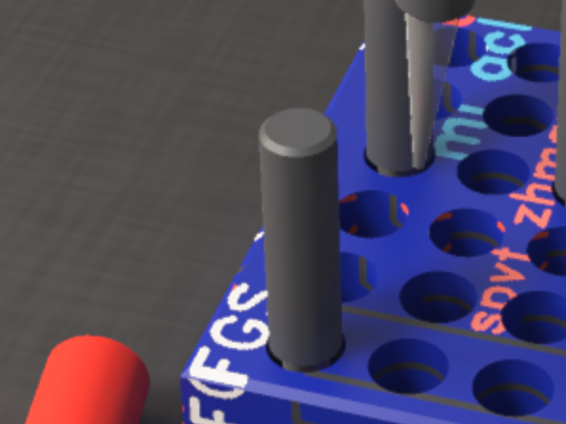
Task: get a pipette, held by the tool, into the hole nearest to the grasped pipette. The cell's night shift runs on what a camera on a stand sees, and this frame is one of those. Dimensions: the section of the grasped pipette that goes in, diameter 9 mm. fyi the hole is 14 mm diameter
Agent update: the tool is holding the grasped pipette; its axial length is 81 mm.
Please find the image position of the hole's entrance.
x=408, y=366
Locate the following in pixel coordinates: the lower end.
x=418, y=165
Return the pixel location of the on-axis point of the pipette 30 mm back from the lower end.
x=432, y=19
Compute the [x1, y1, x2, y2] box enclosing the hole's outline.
[367, 338, 448, 394]
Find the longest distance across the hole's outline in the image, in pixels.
81 px
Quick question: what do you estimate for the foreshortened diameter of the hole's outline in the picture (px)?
56 px
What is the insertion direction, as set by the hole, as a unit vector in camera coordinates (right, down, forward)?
[0.00, 0.83, 0.56]
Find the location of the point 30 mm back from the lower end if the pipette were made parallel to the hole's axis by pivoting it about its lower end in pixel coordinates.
x=418, y=13
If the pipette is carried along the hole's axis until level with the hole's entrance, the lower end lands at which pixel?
x=418, y=348
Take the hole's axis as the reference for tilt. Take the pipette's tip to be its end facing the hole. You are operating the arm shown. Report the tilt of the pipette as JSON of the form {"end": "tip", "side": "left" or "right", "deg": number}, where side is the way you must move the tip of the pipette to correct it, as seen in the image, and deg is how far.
{"end": "tip", "side": "right", "deg": 4}
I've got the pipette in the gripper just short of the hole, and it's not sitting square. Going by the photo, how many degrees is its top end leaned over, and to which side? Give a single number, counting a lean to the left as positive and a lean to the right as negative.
-4°
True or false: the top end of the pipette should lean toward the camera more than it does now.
False
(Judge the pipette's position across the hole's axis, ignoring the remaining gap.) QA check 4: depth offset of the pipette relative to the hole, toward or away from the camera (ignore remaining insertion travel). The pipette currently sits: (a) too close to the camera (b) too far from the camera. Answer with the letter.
b
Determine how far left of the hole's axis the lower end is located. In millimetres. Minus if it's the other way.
-1.8
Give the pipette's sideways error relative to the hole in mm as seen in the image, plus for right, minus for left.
+1.8 mm
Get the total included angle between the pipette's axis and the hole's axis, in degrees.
5°
